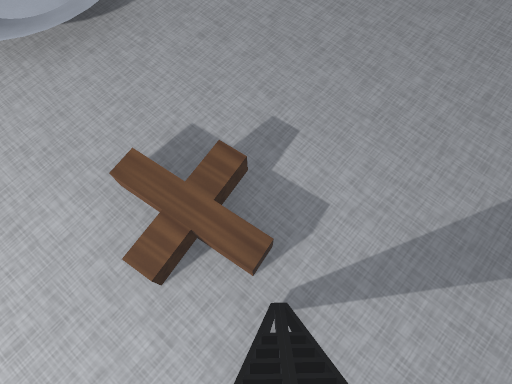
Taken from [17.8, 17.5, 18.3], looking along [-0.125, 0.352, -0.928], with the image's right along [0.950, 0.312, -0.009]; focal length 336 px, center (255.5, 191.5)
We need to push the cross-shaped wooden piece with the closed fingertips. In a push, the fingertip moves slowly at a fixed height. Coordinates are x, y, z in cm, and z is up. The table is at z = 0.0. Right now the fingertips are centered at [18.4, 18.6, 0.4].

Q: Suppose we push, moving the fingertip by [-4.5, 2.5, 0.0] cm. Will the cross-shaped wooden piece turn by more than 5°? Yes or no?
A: No
